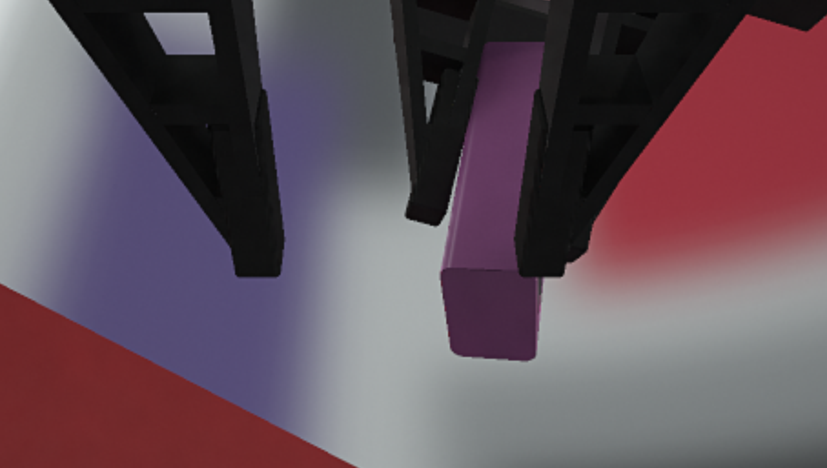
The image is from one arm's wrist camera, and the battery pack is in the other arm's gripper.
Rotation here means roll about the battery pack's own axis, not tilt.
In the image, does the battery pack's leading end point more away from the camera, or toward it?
toward

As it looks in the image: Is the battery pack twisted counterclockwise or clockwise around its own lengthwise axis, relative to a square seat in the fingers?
counterclockwise

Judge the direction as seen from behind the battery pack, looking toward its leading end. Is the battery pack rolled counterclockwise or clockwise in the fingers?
clockwise
